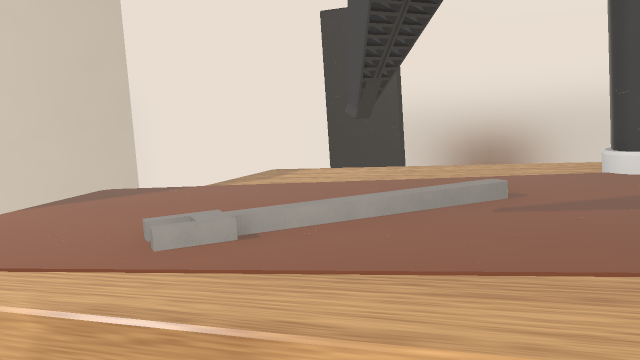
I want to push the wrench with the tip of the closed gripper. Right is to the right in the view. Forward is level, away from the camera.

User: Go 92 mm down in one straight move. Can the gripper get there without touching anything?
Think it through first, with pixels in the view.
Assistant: Path of the gripper's tip: (357, 114) to (365, 252)
Height above the table: 74 mm to -18 mm
After 73 mm, a finger hits the table at (370, 226).
Answer: No
